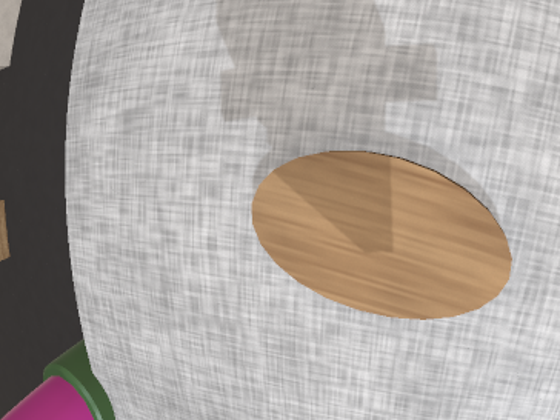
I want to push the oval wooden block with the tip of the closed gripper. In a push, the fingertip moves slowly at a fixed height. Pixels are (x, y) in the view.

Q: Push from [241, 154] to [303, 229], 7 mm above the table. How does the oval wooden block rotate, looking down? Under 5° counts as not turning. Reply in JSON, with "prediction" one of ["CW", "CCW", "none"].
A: {"prediction": "CCW"}
